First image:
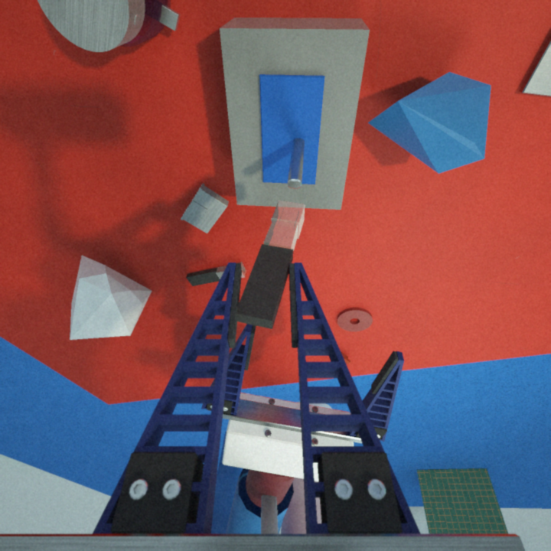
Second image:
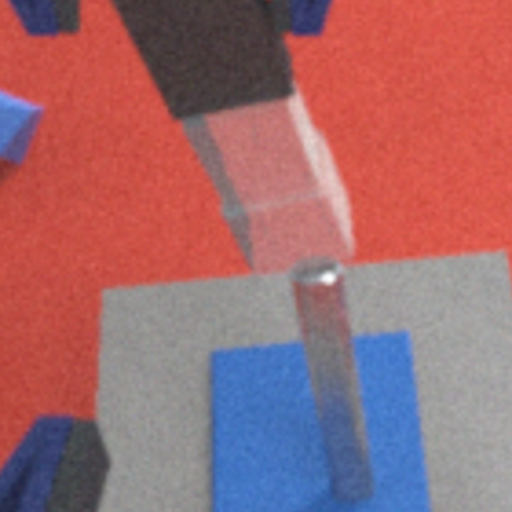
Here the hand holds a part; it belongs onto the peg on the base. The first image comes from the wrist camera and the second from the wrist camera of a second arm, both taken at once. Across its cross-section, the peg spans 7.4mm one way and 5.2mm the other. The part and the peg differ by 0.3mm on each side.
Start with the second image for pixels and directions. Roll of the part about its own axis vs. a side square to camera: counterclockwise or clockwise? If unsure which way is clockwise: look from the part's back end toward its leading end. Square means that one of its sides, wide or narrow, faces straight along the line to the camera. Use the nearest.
clockwise
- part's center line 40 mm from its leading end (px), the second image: (198, 13)
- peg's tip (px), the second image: (315, 266)

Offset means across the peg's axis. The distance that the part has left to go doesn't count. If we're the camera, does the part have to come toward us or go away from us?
away from us

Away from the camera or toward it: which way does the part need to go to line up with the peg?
away
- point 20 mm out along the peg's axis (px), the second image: (296, 156)
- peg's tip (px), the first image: (294, 184)

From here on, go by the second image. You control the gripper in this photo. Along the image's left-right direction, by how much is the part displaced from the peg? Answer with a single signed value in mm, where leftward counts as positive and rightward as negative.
+1 mm

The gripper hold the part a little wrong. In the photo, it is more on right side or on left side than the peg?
Left side
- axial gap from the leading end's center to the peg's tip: 13 mm

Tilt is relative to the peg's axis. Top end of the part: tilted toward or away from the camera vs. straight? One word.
toward

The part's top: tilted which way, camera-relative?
Toward the camera.
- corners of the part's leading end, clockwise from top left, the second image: (250, 215), (347, 195), (354, 261), (255, 281)

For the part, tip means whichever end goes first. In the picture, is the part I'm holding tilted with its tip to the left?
No

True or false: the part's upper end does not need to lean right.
false
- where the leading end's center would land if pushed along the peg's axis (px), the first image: (292, 197)
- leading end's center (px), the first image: (291, 210)
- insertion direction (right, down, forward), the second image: [-0.02, 0.60, 0.80]
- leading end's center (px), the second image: (301, 237)
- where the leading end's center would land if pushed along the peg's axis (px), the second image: (313, 304)
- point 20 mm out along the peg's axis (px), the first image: (292, 205)
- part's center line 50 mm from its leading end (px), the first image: (264, 290)
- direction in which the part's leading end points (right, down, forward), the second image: [0.11, 0.47, 0.88]
